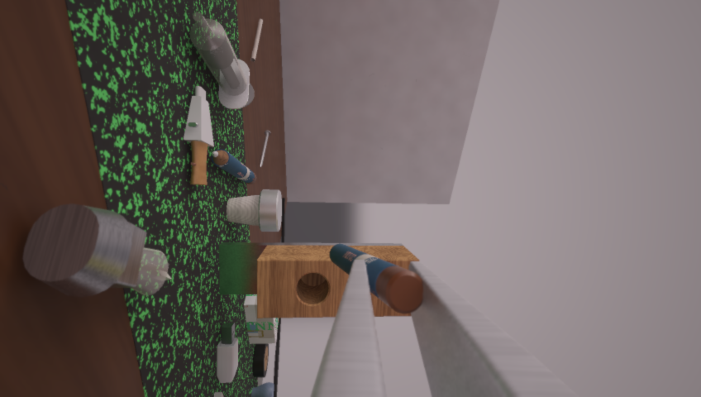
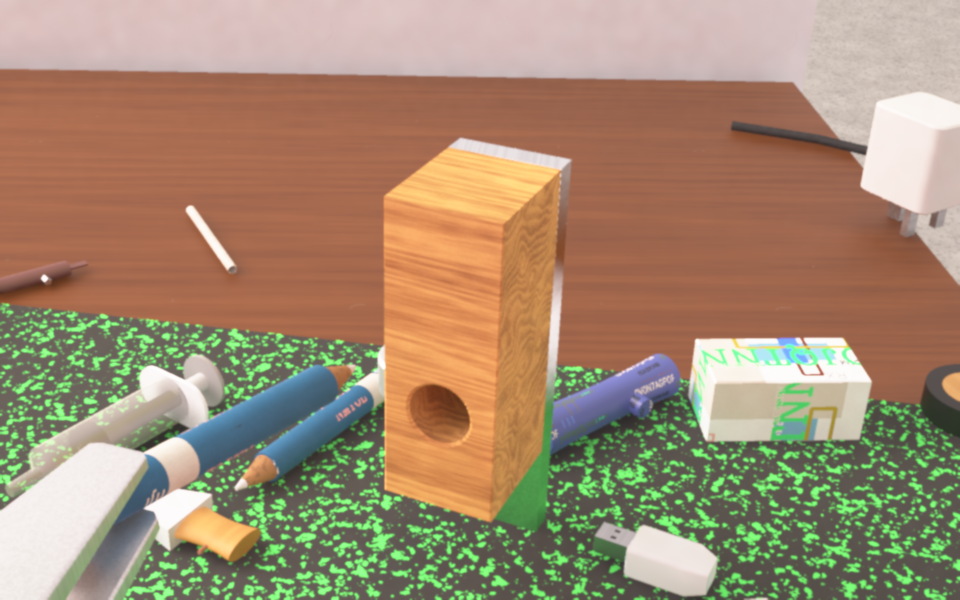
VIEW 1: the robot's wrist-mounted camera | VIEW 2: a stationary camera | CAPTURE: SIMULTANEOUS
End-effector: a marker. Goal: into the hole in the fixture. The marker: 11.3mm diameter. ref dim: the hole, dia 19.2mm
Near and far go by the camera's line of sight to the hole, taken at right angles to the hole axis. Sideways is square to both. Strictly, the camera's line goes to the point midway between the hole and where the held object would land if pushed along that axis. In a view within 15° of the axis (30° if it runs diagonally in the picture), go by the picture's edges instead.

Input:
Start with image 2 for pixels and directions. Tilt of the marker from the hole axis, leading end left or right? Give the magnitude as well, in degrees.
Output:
Right, 10°
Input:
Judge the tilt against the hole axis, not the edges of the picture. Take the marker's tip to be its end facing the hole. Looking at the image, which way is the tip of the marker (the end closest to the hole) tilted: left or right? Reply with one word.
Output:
right
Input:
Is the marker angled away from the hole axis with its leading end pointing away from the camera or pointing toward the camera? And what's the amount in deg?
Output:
Away, 1°
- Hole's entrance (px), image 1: (312, 289)
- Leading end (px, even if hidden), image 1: (335, 251)
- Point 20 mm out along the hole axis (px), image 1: (311, 301)
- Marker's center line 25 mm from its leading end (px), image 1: (343, 256)
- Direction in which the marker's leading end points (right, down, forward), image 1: [-0.21, 0.05, 0.98]
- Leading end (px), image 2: (354, 366)
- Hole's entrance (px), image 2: (438, 415)
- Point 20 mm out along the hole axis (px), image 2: (406, 452)
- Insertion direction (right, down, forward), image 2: [0.41, -0.42, 0.81]
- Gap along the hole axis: 5 mm
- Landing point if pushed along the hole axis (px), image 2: (364, 358)
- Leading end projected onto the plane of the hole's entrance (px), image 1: (334, 249)
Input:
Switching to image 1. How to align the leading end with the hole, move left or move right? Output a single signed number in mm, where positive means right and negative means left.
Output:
-14
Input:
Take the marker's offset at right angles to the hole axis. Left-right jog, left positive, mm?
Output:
14 mm
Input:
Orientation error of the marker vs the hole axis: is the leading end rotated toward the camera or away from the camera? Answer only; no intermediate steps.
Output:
Away
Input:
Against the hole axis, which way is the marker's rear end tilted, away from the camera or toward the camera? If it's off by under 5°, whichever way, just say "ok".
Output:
Toward
